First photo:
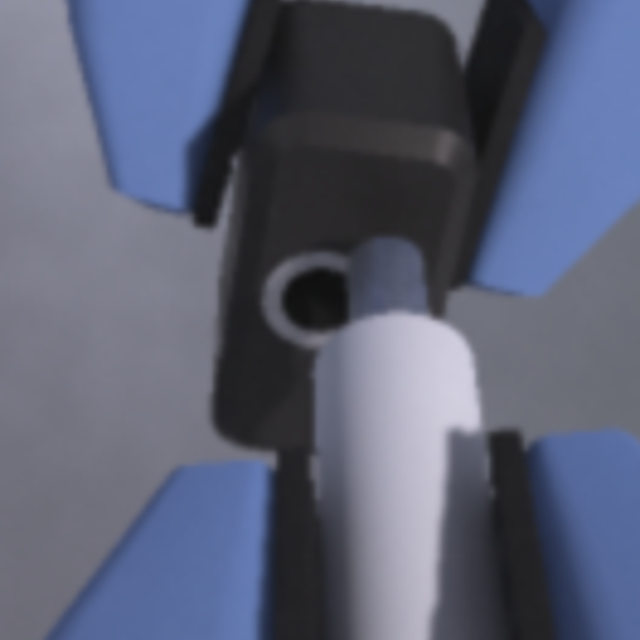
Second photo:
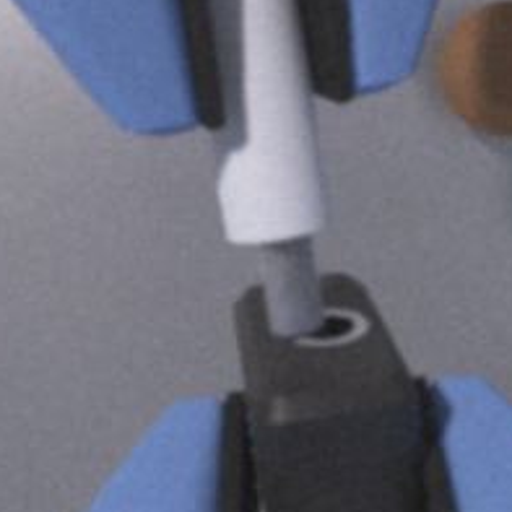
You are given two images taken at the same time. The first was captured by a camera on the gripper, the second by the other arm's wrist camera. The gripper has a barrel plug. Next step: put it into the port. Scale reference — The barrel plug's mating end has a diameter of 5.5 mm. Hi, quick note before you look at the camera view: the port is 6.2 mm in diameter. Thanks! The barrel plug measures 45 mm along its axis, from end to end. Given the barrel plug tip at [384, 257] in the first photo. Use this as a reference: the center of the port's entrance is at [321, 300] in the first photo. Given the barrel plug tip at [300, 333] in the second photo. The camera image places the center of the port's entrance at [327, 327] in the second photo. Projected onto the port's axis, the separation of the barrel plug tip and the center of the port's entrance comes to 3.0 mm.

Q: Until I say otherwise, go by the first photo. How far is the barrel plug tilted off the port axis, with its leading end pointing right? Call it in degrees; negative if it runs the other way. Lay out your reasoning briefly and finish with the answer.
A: Leading end at [384, 257]
30 mm back along its center line: [413, 609]
If it were straight, that would be at [406, 559]
The difference has a component of 5.6 px right
At about 17.23 px/mm, that's 5.6 / 17.23 = 0.3 mm
Its rear end leans asin(0.3 / 30) = 1° that way, so its leading end points left
Answer: -1
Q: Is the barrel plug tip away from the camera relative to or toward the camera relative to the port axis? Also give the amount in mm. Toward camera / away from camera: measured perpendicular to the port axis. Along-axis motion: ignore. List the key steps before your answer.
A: The first photo: leading end at [384, 257], port at [321, 300]
The second photo: leading end at [300, 333], port at [327, 327]
Let g be the gap along the axis, d the offset away from the first photo's camera, and s the offset to the right in the first photo
s ≈ 4.8 mm
In the first photo it looks -3.0 mm out along the axis: 0.6 g + 0.8 d - 0.02 s = -3.0
In the second photo it looks -0.3 mm out along the axis: 0.9 g + 0.41 d - 0.13 s = -0.3
Solving: g = 3.1 mm, d = -5.9 mm
Answer: toward, 5.9 mm
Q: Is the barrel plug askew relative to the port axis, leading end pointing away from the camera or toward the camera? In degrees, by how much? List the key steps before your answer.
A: Leading end at [384, 257]
30 mm back along its center line: [413, 609]
If it were straight, that would be at [406, 559]
The difference has a component of 53.7 px away from the camera
At about 12.59 px/mm, that's 53.7 / 12.59 = 4.3 mm
Its rear end leans asin(4.3 / 30) = 8° that way, so its leading end points toward the camera
Answer: toward, 8°
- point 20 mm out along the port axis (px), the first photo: [325, 484]
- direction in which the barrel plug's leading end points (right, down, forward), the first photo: [-0.03, -0.61, 0.79]
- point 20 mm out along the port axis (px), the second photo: [305, 150]
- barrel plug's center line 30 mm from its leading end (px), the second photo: [245, 35]
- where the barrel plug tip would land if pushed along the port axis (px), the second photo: [303, 360]
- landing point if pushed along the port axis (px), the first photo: [382, 233]
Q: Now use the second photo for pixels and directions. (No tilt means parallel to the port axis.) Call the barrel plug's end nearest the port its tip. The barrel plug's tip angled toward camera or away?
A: toward
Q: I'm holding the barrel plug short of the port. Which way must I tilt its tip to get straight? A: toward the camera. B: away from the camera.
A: B
